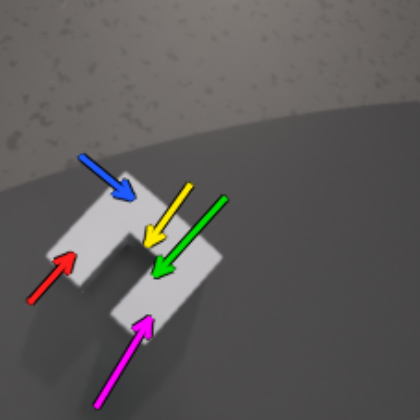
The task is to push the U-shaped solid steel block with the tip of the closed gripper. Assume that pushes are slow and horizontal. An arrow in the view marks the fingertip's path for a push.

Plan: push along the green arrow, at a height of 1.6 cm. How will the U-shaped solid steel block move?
It slides, and turns clockwise by about 40° (seen from above).
